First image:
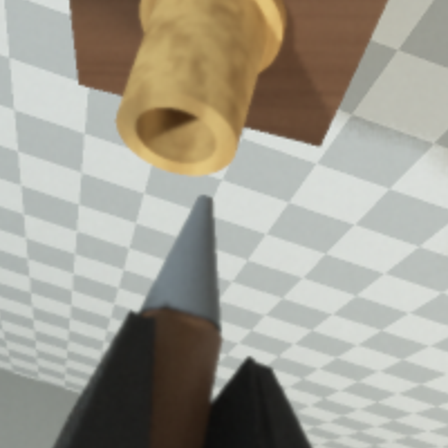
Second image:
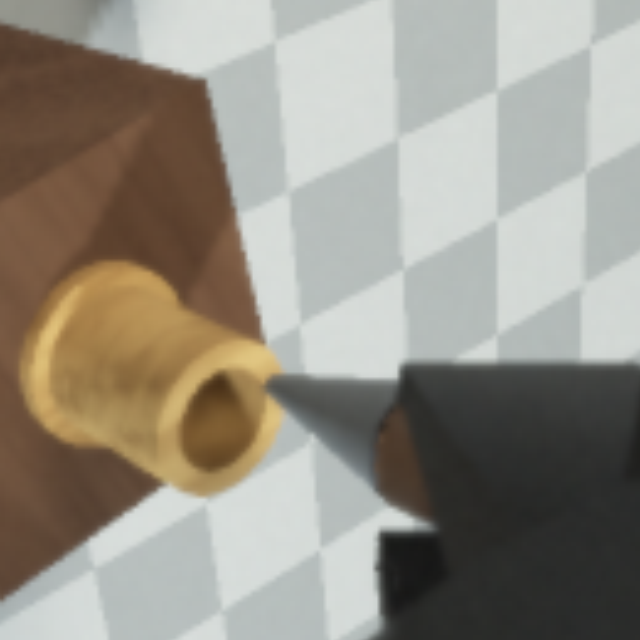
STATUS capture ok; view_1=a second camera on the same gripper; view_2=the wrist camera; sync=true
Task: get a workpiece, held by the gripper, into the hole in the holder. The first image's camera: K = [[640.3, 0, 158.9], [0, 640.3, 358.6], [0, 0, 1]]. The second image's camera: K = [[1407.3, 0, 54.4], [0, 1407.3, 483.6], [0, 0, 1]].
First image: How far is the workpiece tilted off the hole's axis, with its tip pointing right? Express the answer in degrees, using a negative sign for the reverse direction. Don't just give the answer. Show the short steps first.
Tip at (205, 199)
30 mm back along its center line: (159, 419)
If it were straight, that would be at (143, 414)
The difference has a component of 16.1 px right
At about 8.44 px/mm, that's 16.1 / 8.44 = 1.9 mm
Its tail end leans asin(1.9 / 30) = 4° that way, so its tip points left
Final answer: -4
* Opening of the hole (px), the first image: (175, 137)
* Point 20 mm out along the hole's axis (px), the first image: (134, 269)
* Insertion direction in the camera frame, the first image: [0.26, -0.92, 0.29]
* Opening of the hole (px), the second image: (223, 419)
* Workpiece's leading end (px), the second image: (272, 384)
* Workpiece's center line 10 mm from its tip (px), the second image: (349, 415)
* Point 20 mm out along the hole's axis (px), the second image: (369, 499)
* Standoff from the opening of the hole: 6.7 mm
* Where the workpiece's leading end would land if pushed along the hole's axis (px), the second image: (226, 361)
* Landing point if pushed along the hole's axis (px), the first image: (217, 157)
